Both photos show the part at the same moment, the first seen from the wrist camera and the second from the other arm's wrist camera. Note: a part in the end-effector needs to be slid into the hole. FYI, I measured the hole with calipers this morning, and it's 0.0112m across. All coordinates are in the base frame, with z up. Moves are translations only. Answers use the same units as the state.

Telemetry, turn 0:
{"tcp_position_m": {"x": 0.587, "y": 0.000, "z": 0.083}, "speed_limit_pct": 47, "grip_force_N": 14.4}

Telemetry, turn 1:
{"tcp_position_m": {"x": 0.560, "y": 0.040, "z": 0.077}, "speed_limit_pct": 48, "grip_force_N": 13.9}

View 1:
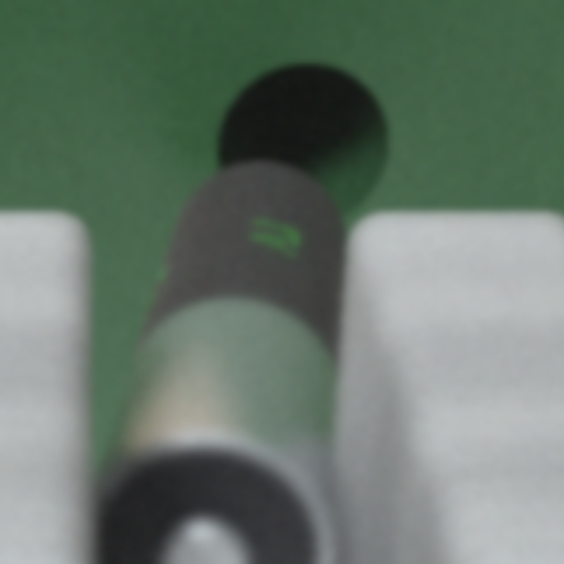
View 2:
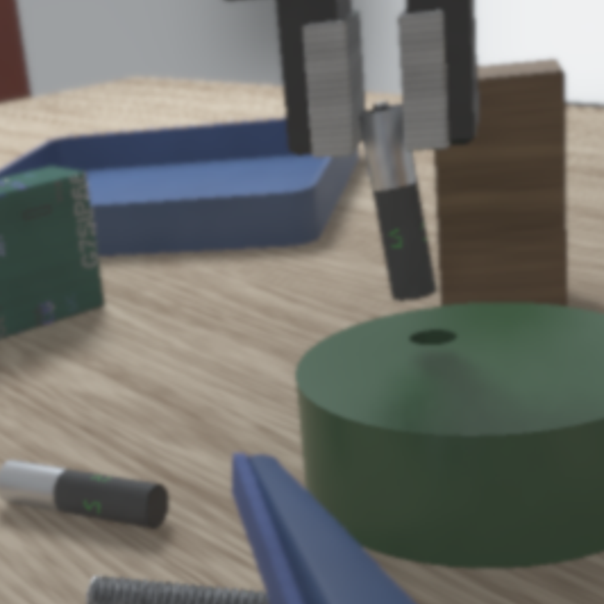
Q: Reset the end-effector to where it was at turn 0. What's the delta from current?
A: {"x": 0.027, "y": -0.040, "z": 0.006}

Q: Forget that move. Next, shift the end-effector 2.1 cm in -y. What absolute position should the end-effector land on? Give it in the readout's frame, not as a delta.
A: {"x": 0.560, "y": 0.019, "z": 0.077}
